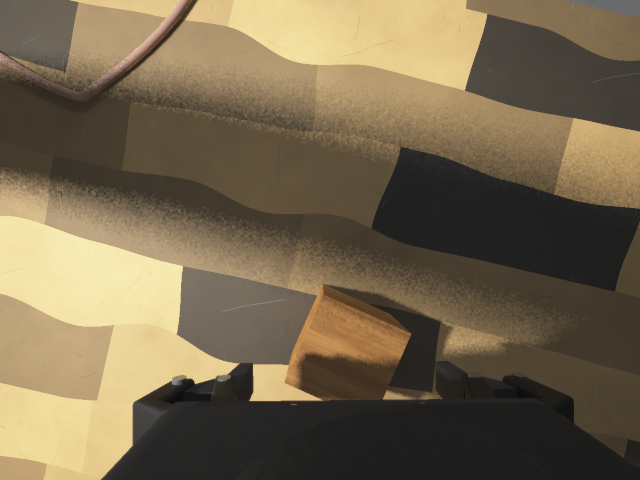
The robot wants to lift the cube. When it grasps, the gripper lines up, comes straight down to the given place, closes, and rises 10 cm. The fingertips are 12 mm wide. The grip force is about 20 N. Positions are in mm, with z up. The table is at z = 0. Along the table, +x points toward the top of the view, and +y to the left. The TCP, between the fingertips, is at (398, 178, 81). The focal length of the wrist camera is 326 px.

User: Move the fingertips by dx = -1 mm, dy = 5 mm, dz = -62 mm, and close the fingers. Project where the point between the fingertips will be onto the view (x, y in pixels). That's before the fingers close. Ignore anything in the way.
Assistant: (327, 336)

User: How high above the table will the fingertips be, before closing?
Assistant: 19 mm

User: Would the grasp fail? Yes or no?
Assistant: Yes
